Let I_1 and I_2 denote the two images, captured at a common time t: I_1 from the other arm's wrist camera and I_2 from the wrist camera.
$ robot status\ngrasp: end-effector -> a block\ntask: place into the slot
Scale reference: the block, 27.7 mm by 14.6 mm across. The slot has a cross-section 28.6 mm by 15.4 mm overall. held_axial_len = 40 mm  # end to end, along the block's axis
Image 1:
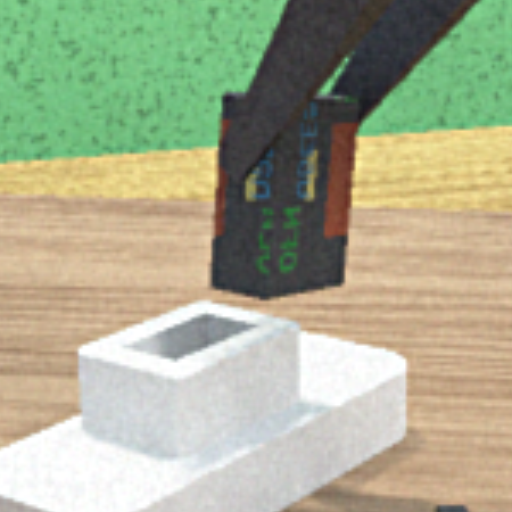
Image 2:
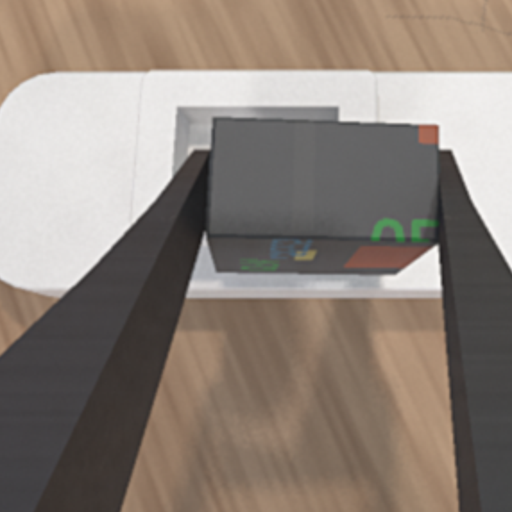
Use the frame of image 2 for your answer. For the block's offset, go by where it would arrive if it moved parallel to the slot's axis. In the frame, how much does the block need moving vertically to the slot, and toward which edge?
15.6 mm, toward the top edge
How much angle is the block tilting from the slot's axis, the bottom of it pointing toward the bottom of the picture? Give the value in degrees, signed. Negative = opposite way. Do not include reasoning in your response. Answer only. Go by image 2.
0
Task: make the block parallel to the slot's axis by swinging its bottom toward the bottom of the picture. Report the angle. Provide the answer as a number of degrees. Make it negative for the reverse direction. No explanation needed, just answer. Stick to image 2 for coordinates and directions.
0
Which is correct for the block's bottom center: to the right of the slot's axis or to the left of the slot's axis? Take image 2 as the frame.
Right
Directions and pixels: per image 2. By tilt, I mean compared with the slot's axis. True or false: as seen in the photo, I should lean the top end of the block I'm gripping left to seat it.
True
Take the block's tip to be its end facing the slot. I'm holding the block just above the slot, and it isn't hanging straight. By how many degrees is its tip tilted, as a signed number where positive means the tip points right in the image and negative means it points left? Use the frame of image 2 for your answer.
-8°
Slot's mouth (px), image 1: [190, 336]
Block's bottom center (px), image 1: [277, 287]
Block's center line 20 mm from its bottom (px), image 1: [285, 192]
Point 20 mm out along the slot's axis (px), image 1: [188, 245]
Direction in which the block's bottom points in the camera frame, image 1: [-0.07, 0.96, 0.26]
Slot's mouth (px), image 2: [256, 148]
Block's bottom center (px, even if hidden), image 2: [307, 227]
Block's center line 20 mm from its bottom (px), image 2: [316, 206]
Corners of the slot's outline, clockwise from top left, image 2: [176, 105], [339, 105], [338, 192], [170, 192]
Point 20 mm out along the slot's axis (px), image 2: [239, 117]
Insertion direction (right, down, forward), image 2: [0.00, 0.31, 0.95]
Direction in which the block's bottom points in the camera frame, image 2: [-0.13, 0.30, 0.94]
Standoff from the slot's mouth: 0.0110 m
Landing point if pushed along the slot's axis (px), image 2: [312, 238]
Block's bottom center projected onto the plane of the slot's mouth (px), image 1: [278, 336]
